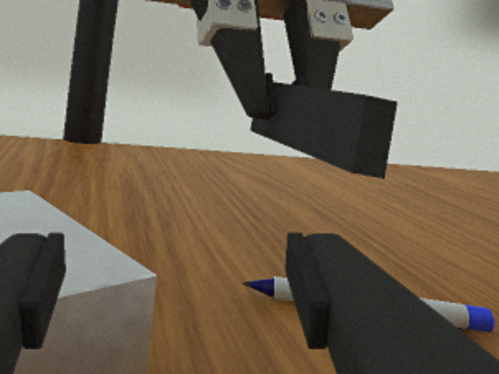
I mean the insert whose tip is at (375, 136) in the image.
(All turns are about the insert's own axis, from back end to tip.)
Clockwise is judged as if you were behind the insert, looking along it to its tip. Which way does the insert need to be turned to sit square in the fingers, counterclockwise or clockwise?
clockwise
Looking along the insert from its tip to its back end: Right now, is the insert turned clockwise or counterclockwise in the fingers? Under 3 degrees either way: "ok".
clockwise
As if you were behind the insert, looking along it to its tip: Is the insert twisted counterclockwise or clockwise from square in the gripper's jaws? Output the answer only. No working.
counterclockwise
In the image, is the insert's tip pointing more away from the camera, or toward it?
toward
